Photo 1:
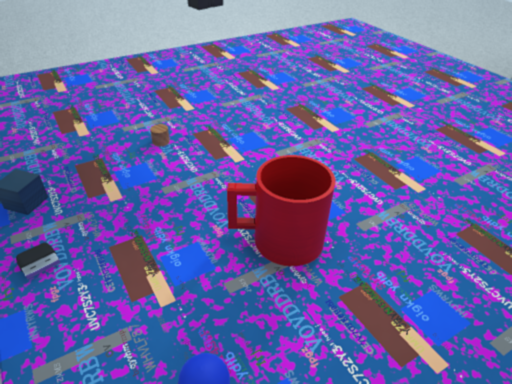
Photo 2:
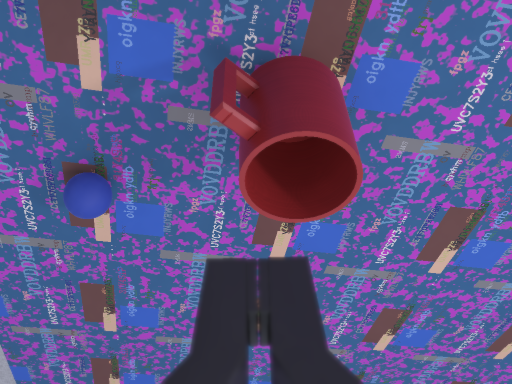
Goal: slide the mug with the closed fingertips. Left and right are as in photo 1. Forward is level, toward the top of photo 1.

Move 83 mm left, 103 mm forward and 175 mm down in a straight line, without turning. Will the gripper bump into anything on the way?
No.
